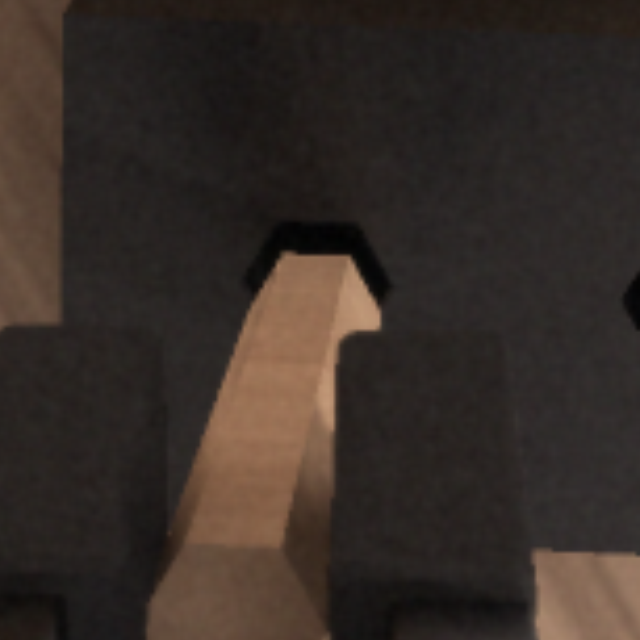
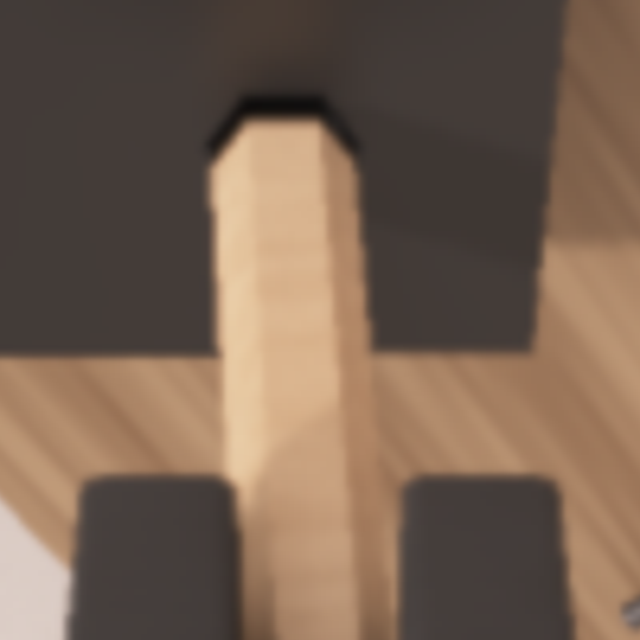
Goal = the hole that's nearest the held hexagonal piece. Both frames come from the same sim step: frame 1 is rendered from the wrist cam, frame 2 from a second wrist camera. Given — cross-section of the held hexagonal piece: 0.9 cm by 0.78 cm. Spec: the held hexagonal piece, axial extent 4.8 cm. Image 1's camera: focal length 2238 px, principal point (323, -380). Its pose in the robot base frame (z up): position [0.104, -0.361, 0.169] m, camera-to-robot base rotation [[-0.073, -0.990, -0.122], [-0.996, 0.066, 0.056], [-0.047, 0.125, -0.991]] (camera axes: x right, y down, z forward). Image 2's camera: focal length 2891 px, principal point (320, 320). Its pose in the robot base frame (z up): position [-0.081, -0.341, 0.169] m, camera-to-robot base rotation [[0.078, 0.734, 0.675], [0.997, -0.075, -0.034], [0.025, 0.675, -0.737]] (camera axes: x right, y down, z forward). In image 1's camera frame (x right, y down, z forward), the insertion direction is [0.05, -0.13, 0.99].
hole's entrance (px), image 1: (317, 285)
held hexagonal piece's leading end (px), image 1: (315, 312)
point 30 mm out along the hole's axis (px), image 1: (290, 510)
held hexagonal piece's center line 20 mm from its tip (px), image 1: (287, 415)
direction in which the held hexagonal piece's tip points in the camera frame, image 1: [0.08, 0.00, 1.00]
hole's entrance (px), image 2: (283, 150)
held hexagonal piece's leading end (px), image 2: (283, 166)
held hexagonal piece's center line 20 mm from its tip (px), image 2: (299, 406)
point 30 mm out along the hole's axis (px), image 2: (291, 474)
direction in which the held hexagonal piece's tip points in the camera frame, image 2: [-0.06, -0.76, 0.65]
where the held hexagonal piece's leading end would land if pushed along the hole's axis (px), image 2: (282, 141)
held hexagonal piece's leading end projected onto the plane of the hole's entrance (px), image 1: (317, 295)
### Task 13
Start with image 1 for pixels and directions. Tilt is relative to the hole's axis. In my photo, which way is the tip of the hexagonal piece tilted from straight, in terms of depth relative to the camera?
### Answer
Away from the camera
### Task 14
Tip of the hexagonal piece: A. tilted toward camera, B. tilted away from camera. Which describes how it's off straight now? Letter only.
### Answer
B
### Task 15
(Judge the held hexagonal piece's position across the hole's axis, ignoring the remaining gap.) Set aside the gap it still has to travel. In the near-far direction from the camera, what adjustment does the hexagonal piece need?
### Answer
Move it nearer the camera.
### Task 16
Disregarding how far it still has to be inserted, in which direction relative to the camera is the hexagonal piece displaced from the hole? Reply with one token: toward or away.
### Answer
away
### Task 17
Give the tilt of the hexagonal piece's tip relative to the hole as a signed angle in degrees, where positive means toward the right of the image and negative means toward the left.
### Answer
+3°
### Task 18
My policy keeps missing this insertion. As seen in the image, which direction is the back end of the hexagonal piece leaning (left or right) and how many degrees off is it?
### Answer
Left, 3 degrees
